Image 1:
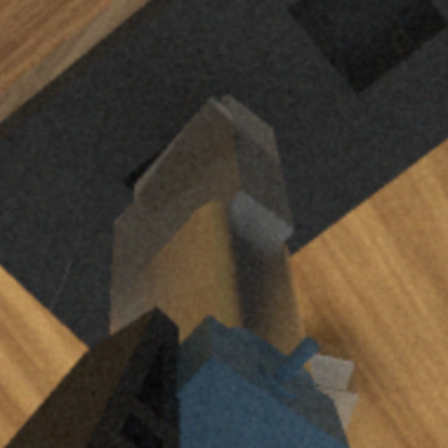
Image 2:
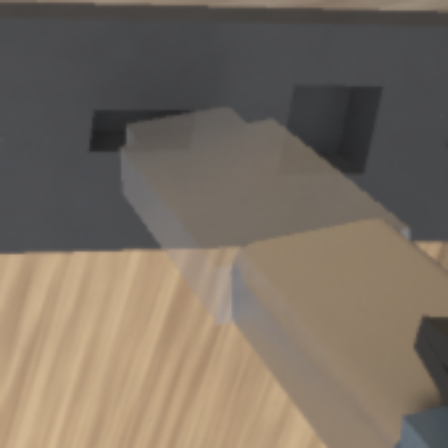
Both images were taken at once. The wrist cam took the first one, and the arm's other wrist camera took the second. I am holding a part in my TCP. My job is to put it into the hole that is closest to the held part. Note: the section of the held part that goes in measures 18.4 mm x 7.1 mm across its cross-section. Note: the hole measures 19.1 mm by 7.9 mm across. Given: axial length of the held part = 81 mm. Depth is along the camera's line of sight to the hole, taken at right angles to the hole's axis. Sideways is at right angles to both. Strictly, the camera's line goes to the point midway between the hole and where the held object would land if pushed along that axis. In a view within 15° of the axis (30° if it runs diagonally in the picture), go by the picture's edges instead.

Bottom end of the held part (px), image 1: [191, 153]
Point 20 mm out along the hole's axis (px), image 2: [191, 186]
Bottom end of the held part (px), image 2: [176, 133]
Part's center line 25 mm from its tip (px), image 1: [196, 225]
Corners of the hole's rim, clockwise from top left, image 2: [93, 110], [196, 110], [190, 151], [88, 151]
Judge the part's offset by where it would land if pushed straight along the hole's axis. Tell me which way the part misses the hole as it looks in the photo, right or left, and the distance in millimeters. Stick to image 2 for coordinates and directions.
Right, 4.0 millimeters
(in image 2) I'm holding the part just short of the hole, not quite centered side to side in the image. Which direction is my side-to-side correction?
Leftward.
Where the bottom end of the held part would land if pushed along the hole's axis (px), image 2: [162, 118]
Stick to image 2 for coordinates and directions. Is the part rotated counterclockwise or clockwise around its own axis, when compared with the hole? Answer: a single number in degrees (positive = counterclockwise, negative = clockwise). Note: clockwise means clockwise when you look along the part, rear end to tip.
11
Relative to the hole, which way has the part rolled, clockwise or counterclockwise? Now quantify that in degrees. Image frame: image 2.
11° counterclockwise
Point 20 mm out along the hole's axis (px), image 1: [187, 216]
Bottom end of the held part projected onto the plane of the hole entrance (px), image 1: [190, 138]
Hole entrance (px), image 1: [184, 161]
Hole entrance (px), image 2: [142, 131]
